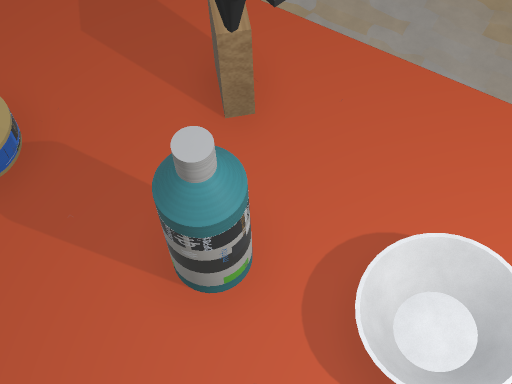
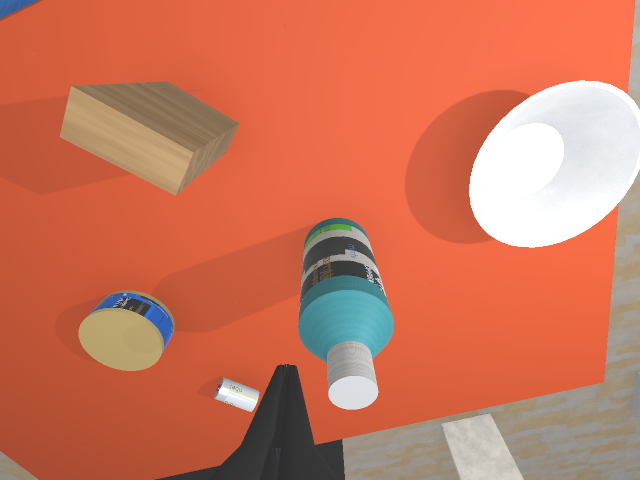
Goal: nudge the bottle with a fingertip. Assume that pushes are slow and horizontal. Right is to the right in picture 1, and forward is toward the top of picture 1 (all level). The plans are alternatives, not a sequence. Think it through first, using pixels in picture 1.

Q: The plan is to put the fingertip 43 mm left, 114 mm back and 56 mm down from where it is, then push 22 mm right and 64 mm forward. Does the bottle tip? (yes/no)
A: Center of mass: [205, 217]
Path: [164, 228] to [202, 142]
The push is 151 mm up, and the edge of the base is 33 mm past the center of mass.
Tipping takes table friction over about 0.2, and most tables have more.
Answer: yes

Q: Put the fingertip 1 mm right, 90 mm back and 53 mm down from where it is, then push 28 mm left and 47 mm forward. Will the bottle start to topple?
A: Center of mass: [205, 217]
Path: [235, 192] to [194, 132]
The push is 154 mm up, and the edge of the base is 33 mm past the center of mass.
Tipping takes table friction over about 0.2, and most tables have more.
Answer: Yes.
